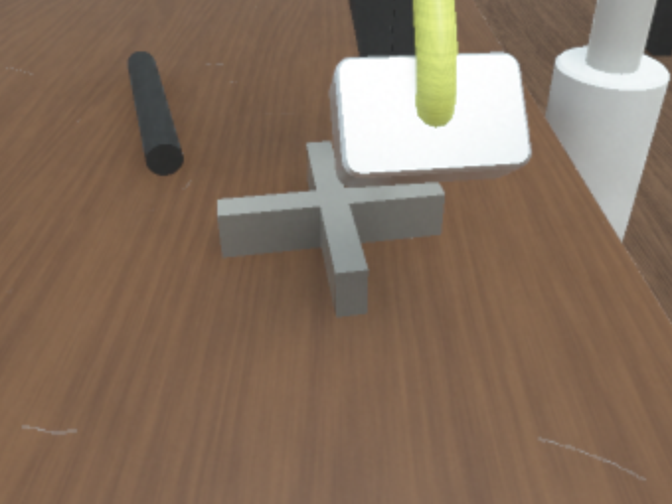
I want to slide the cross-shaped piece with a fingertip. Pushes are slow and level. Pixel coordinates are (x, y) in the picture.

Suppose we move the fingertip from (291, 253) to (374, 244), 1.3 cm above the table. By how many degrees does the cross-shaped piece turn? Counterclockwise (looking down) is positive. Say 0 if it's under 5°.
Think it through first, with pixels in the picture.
In the picture, it goes mostly right.
The center of mass is at (332, 217).
The push's line passes below the center of mass.
Pushing right, below the center of mass, turns it counterclockwise.
Answer: 24
